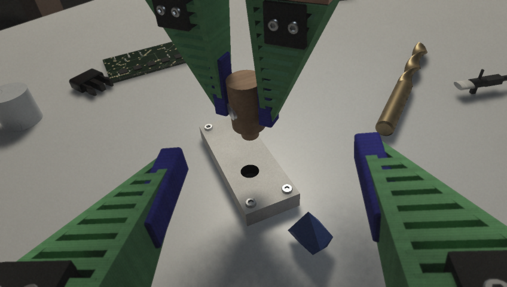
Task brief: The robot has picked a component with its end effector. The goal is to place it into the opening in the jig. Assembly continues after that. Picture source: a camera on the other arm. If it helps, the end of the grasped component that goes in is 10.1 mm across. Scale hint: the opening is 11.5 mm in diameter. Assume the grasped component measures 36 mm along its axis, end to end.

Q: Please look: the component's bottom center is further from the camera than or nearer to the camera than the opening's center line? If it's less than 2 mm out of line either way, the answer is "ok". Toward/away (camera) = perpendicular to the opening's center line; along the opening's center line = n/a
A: ok
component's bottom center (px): (250, 135)
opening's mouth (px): (249, 171)
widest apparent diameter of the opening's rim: 19 px
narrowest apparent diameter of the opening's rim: 13 px
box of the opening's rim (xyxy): [240, 164, 259, 177]
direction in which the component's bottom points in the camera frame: [0.08, 0.75, 0.66]
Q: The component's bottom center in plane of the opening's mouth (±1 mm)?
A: no
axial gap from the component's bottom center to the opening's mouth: 29.3 mm
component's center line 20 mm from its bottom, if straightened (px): (247, 105)
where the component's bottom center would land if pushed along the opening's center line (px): (253, 171)
